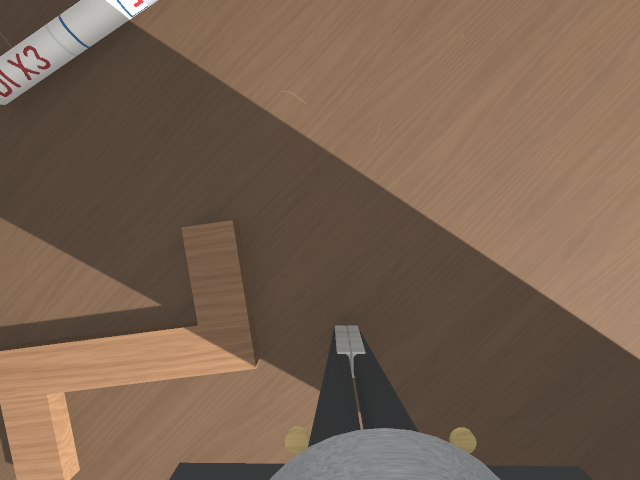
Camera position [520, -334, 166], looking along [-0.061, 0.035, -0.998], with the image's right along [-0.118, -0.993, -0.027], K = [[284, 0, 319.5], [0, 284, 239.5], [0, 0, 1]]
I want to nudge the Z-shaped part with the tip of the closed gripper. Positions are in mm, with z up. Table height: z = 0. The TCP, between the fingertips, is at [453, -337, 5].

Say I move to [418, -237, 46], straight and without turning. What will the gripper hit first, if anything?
Nothing
